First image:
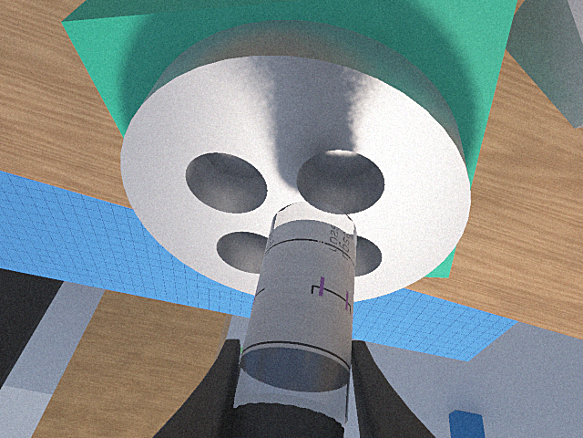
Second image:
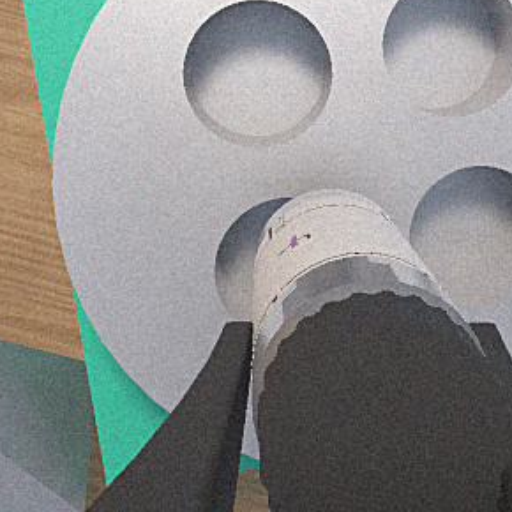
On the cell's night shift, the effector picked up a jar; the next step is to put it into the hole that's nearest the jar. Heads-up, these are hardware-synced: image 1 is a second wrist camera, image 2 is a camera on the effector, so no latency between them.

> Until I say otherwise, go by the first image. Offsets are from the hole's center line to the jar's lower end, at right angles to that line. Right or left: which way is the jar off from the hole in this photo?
It's off to the left.

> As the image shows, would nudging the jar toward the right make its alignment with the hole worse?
No

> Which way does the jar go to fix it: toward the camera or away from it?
Toward the camera, 7.0 mm.
